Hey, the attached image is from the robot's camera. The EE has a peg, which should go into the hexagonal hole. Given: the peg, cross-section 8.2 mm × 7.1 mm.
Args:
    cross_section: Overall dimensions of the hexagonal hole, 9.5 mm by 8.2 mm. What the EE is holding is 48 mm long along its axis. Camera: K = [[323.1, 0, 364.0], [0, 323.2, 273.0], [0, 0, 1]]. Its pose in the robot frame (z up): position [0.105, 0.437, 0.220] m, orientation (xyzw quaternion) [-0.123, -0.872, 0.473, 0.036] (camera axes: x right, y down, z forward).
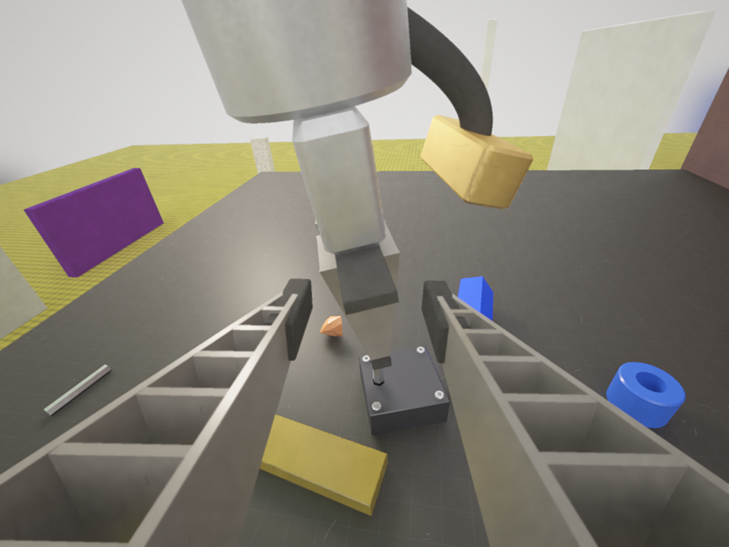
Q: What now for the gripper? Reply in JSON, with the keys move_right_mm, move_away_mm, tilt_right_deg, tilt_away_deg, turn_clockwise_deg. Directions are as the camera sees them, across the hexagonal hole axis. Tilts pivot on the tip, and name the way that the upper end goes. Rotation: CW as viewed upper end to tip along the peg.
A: {"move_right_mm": 0.1, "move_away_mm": -0.4, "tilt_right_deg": 0, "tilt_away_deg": 0, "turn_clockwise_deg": 0}

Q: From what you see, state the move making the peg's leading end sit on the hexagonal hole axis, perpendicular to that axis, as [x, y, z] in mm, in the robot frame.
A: [0.0, 0.4, 0.0]

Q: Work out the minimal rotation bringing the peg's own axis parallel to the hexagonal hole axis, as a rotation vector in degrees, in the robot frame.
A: [0, 0, 0]

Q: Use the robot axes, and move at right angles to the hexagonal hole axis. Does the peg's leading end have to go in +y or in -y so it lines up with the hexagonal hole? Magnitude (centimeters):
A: +y, 0.04 cm

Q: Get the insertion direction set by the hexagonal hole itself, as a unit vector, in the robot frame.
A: [0.00, 0.00, -1.00]

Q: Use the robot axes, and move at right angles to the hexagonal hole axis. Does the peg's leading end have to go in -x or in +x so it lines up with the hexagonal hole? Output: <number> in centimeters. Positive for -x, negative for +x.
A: 0.00

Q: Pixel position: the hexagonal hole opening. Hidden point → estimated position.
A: (378,380)

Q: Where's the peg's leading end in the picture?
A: (378,379)

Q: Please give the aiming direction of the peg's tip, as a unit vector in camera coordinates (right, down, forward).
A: [0.05, 0.83, 0.55]

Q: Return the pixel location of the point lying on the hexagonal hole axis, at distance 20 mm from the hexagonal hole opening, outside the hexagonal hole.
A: (377,362)

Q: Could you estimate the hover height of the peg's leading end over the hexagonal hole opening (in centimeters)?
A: 0.16 cm

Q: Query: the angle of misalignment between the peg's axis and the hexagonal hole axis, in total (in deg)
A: 0°
